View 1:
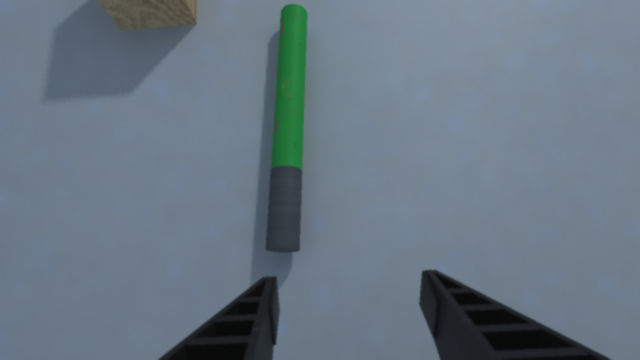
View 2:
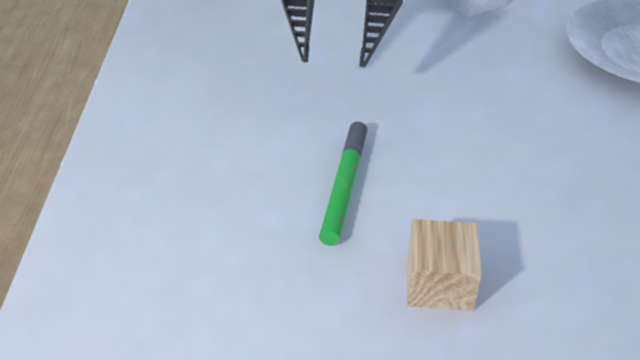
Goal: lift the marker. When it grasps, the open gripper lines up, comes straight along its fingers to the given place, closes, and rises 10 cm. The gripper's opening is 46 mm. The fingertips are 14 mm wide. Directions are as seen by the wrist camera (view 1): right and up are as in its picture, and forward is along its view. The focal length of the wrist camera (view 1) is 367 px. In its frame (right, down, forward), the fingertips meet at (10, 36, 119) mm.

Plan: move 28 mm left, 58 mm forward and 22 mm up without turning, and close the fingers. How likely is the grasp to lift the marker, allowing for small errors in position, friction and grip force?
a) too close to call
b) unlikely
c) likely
a

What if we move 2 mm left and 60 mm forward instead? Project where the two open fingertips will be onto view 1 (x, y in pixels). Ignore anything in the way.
(287, 255) and (381, 251)

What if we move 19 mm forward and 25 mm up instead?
(283, 212) and (405, 207)
